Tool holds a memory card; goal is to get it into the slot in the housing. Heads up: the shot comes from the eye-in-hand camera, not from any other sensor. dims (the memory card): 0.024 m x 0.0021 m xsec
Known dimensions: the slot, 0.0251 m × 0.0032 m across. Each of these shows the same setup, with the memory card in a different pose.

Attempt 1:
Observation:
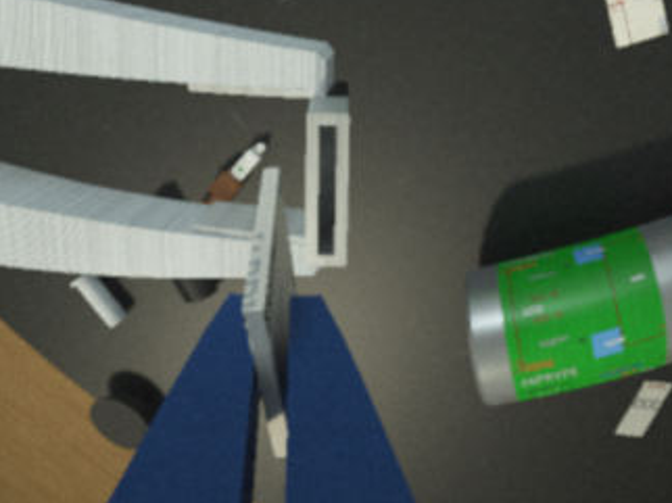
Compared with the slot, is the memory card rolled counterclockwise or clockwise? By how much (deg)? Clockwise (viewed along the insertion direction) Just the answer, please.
Counterclockwise, 7 deg

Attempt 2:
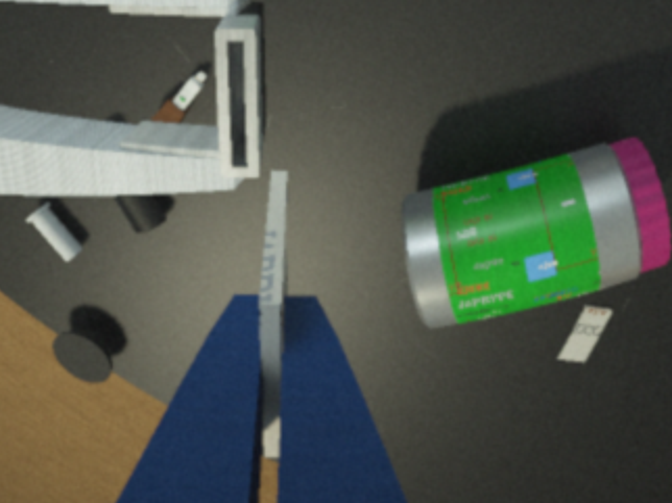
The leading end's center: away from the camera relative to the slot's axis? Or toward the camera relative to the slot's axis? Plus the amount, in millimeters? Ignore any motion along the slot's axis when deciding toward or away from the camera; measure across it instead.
Away, 10.1 mm
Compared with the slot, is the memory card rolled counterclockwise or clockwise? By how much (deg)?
Clockwise, 1 deg

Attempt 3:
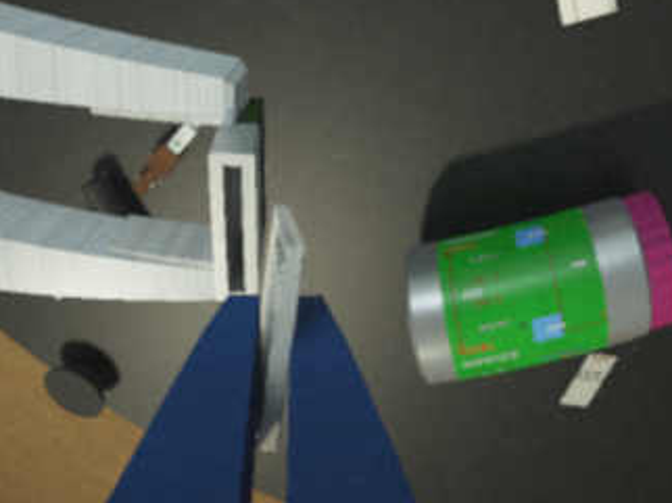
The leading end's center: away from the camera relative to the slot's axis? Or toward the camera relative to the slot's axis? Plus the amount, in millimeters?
Away, 0.9 mm
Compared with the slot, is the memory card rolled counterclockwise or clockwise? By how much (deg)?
Clockwise, 8 deg

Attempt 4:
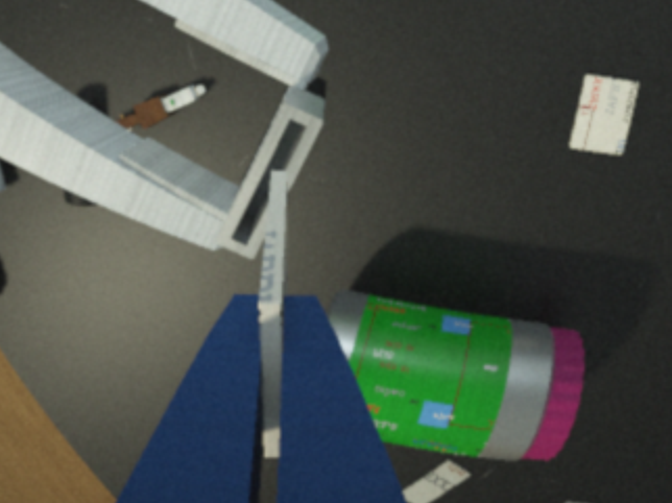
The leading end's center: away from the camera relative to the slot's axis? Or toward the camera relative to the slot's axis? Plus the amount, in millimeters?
Away, 2.0 mm
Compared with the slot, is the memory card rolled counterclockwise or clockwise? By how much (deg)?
Counterclockwise, 24 deg

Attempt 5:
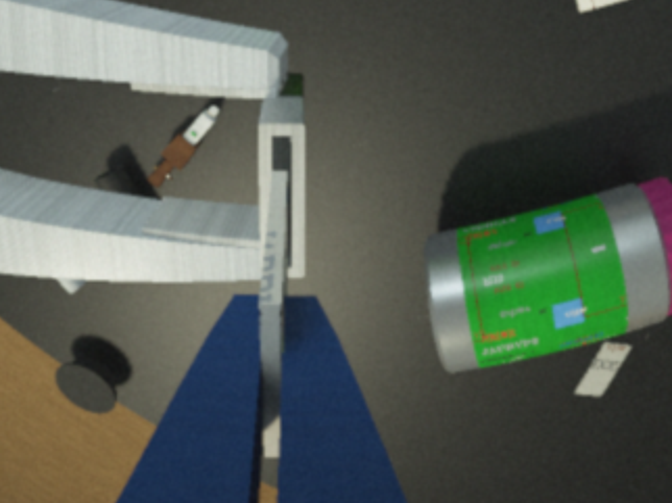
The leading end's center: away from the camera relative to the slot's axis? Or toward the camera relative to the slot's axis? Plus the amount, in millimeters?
0.0 mm
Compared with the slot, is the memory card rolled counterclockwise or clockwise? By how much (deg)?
0 deg

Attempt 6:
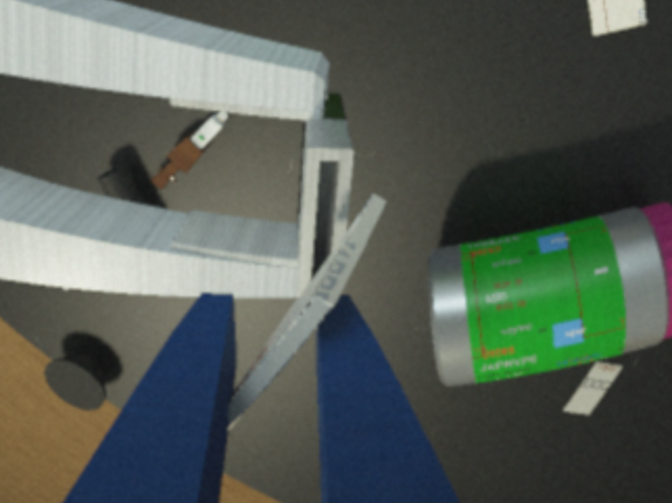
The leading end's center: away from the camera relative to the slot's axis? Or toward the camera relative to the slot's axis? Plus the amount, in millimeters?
Toward, 1.1 mm
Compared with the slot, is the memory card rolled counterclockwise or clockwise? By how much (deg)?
Clockwise, 26 deg

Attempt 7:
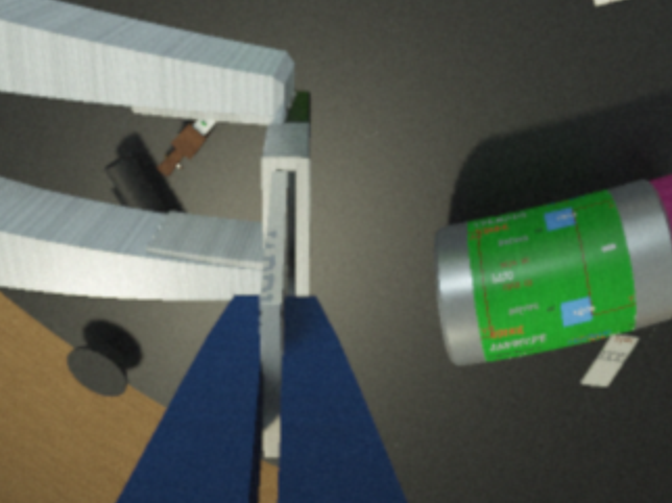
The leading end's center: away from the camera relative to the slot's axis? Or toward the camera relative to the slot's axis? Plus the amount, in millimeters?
Toward, 4.2 mm
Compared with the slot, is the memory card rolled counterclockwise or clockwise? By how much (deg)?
0 deg

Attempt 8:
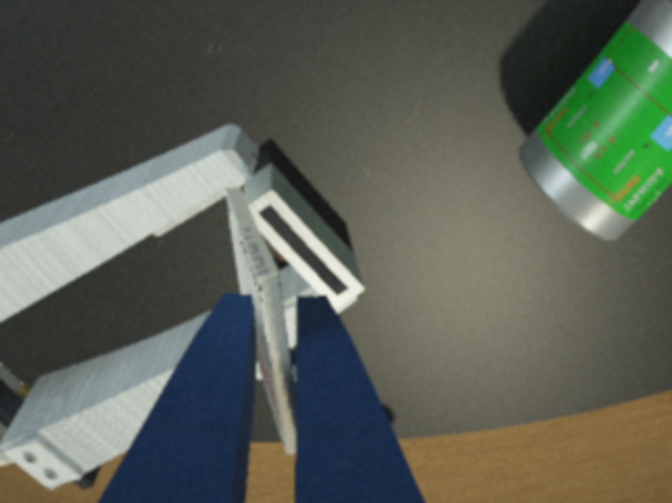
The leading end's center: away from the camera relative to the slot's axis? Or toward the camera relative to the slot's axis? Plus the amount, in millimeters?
Toward, 13.4 mm
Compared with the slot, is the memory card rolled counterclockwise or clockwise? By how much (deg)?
Clockwise, 32 deg
